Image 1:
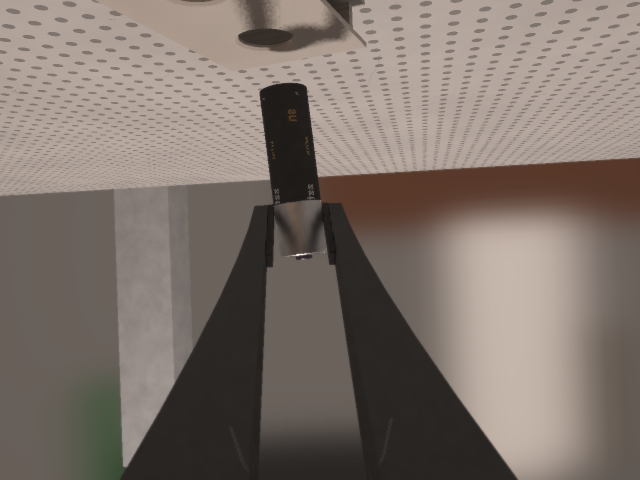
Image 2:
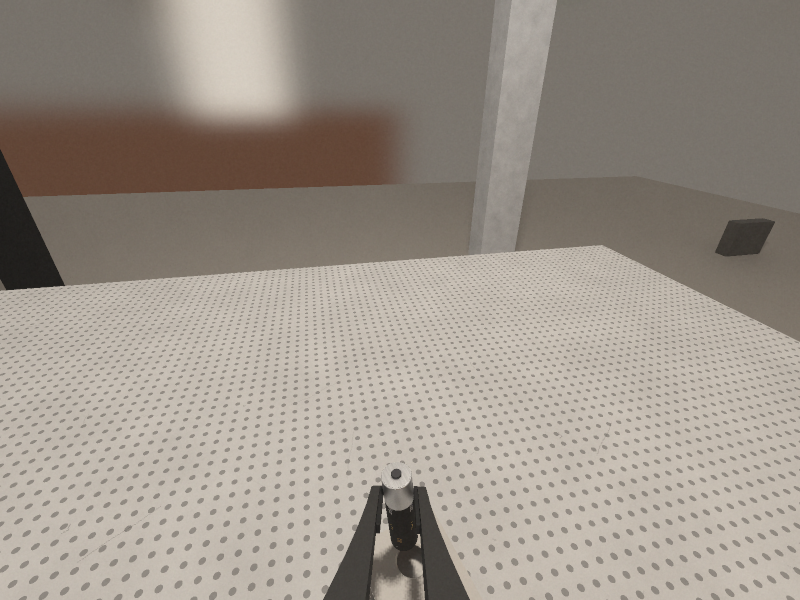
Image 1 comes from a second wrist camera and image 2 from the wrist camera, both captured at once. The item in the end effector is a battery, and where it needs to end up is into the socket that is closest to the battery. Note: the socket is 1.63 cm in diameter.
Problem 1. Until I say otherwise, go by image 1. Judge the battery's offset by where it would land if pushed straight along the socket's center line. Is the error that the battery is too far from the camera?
Yes
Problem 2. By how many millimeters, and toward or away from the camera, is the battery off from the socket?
4.3 mm away from the camera.
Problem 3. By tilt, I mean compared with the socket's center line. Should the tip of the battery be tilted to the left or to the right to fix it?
The tip should be tilted to the right.
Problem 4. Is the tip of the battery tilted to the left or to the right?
The tip is tilted to the left.
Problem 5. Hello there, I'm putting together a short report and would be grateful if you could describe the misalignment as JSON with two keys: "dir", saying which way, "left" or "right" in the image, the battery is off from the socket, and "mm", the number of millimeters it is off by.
{"dir": "right", "mm": 4.5}
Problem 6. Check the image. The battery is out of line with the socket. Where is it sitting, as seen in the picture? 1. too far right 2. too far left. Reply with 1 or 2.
1
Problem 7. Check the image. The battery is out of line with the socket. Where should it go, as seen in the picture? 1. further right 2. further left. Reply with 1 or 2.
2
